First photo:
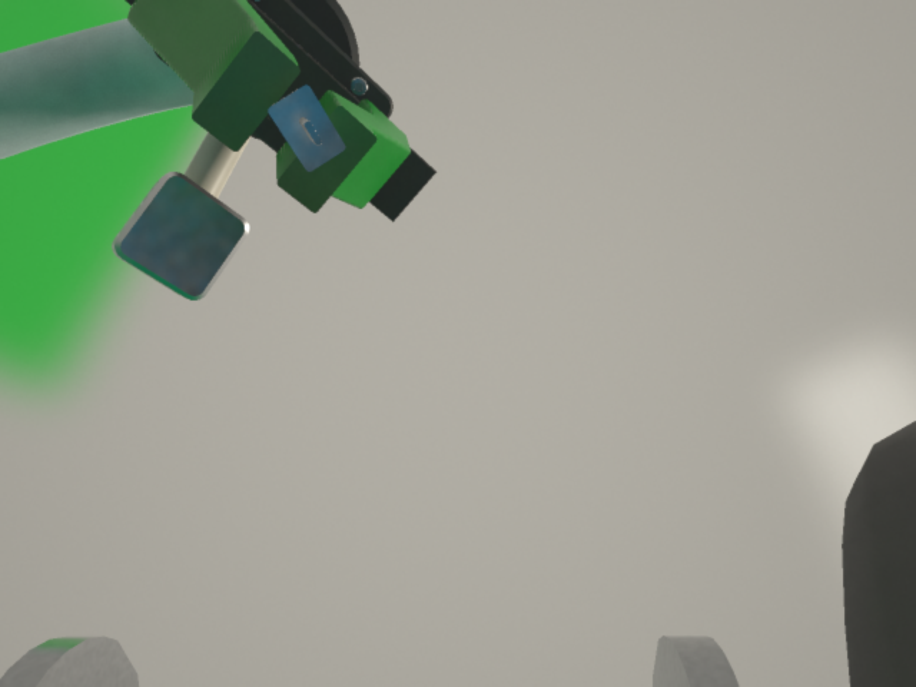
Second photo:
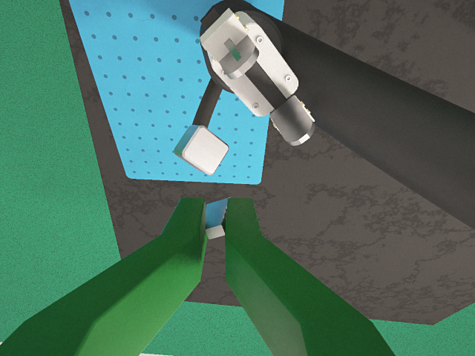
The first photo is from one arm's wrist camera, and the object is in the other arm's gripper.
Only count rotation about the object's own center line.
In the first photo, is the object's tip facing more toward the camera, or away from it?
Toward
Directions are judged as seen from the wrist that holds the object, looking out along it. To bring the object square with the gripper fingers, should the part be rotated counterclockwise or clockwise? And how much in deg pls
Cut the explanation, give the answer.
Clockwise, 19°
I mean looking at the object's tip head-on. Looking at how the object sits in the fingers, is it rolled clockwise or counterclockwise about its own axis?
Clockwise
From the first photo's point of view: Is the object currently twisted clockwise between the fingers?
Yes
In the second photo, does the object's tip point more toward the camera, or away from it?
Away
